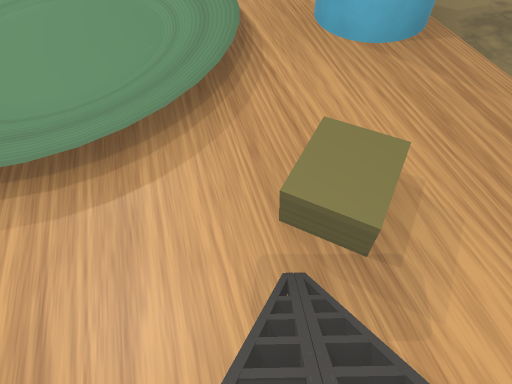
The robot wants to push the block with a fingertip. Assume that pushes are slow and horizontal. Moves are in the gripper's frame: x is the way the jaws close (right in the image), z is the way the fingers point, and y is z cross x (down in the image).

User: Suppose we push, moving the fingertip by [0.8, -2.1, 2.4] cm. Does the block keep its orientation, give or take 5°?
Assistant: No

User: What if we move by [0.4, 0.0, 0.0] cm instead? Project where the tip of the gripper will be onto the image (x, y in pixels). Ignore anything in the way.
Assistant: [305, 277]

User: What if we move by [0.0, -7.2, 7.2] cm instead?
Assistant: [279, 97]

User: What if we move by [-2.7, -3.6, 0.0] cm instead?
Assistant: [217, 187]
